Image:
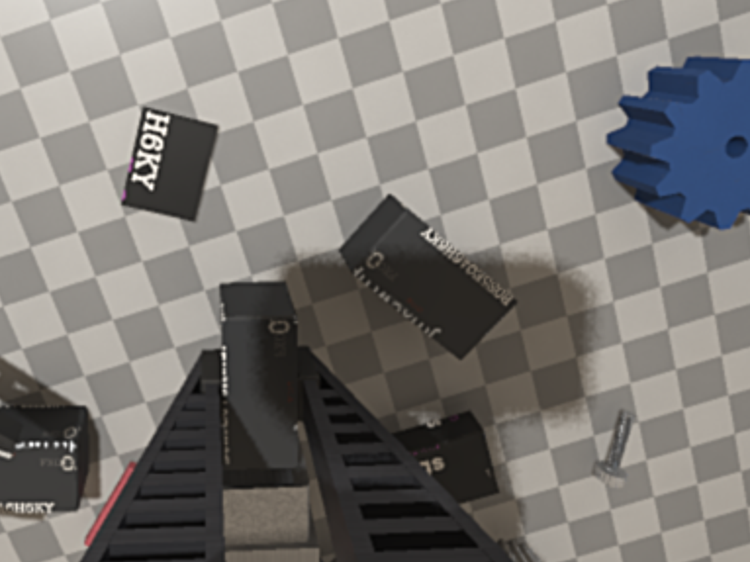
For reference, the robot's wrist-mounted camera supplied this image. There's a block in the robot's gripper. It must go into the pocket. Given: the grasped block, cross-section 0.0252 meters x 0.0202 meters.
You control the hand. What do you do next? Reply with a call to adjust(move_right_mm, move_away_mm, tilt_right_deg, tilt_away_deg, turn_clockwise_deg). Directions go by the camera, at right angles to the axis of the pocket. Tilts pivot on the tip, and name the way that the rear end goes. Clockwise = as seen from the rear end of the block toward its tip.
adjust(0.0, 0.5, 0, 0, 0)
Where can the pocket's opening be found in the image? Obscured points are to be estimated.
[258, 452]
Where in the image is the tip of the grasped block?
[258, 442]
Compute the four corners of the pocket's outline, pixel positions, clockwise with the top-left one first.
[219, 425], [290, 423], [303, 482], [221, 485]
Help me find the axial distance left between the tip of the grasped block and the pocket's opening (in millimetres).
3.6
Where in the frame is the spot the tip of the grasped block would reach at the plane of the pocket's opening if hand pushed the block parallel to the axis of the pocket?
[258, 453]
